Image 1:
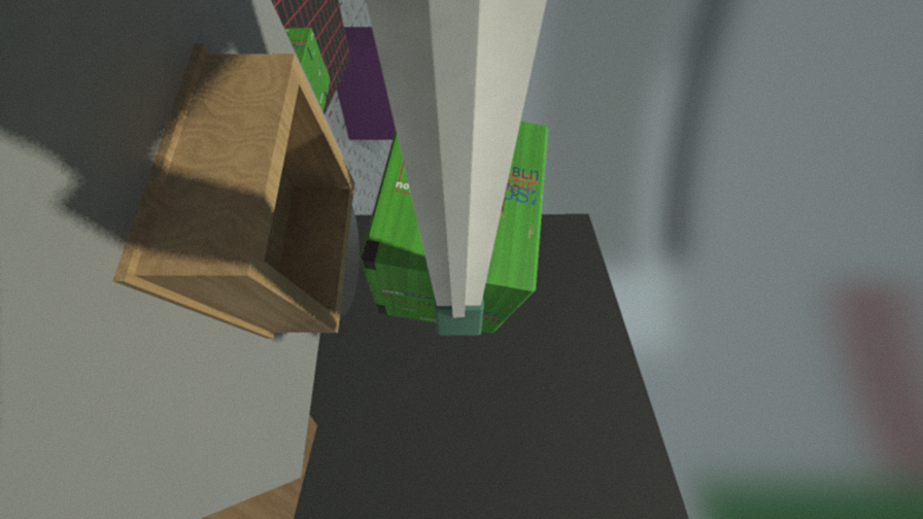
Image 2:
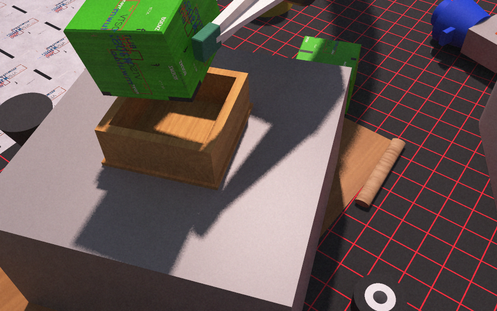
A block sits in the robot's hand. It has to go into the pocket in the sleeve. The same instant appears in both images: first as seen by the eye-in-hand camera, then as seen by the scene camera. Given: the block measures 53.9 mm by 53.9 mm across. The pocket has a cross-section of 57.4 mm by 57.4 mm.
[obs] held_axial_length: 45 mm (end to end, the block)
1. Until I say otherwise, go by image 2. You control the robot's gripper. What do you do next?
Tilt the block's rear end 11° right, pivoting on its leading end. Move the block 0.0026 m to the near side. Then guide it straight in.

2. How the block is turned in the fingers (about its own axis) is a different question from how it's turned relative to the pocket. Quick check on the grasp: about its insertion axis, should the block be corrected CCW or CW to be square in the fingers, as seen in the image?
CW
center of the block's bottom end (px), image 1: (388, 216)
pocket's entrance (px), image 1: (319, 213)
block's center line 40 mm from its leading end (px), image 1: (504, 238)
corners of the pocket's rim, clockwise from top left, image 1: (299, 84), (350, 186), (335, 314), (263, 261)
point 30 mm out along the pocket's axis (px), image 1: (406, 213)
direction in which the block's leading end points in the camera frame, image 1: [-0.98, -0.18, -0.05]
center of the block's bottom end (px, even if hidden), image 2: (166, 64)
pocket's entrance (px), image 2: (175, 100)
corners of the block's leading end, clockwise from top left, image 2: (144, 31), (224, 34), (192, 102), (106, 95)
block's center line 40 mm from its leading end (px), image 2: (138, 3)
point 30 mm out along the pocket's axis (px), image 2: (167, 58)
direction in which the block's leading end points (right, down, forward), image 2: [0.21, 0.60, 0.77]
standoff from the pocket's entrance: 0.0244 m
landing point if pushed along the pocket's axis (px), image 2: (172, 97)
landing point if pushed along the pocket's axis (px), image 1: (316, 216)
